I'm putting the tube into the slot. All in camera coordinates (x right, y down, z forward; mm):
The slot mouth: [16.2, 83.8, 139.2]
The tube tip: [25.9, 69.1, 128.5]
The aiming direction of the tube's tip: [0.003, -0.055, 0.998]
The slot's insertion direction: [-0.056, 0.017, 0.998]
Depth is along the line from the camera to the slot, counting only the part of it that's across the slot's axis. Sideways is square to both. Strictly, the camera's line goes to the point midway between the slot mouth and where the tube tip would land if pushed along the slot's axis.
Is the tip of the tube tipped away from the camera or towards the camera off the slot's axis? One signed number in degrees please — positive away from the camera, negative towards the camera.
-2.6
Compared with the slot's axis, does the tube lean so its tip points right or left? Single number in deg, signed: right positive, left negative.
4.7
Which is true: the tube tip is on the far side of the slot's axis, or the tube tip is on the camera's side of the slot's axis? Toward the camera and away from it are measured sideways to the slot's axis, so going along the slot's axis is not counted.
camera's side
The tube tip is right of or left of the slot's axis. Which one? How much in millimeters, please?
right, 13.7 mm
